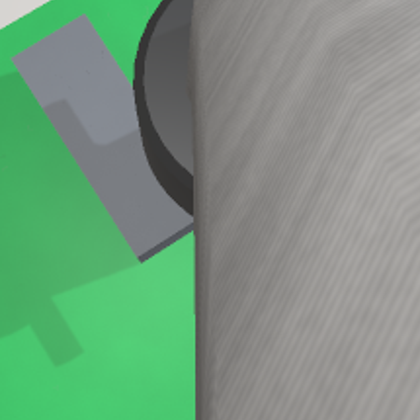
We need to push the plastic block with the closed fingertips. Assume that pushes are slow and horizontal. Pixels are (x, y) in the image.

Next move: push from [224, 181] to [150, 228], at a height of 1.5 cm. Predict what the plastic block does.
It slides, and turns clockwise by about 25° (seen from above).
